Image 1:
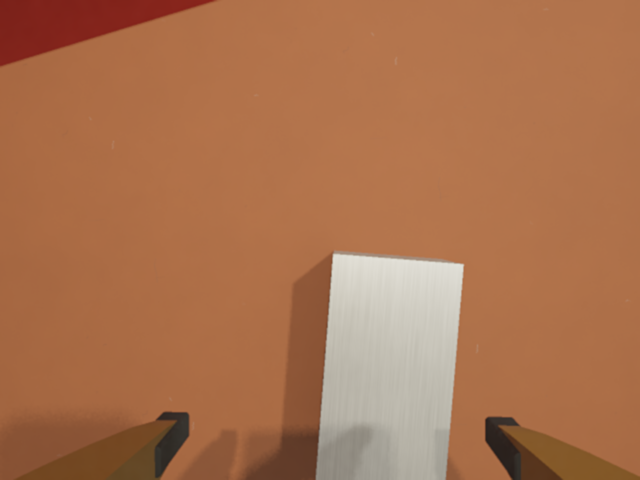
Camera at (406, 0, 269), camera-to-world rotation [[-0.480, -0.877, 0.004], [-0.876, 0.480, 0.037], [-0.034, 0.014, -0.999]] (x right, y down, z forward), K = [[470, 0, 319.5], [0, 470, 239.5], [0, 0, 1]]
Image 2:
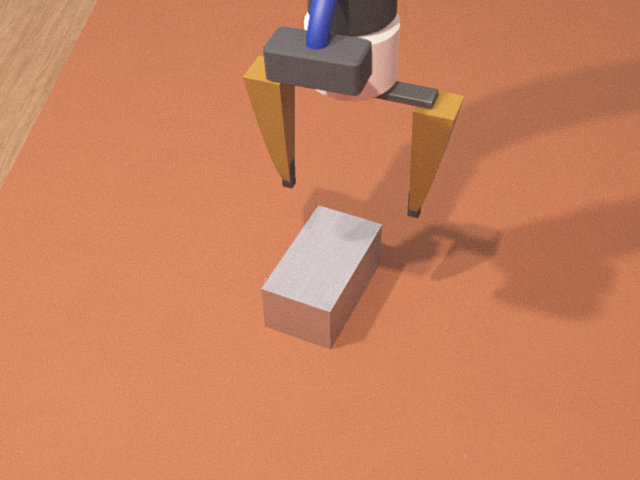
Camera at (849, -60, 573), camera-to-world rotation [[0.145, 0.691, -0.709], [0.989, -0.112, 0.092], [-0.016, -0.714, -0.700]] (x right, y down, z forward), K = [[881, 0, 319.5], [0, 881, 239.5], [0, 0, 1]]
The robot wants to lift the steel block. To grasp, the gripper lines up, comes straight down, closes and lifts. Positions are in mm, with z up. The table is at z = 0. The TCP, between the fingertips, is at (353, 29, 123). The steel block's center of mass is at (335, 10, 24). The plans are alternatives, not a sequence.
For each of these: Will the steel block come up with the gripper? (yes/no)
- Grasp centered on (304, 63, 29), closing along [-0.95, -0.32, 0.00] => no
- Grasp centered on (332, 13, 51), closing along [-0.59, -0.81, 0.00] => no
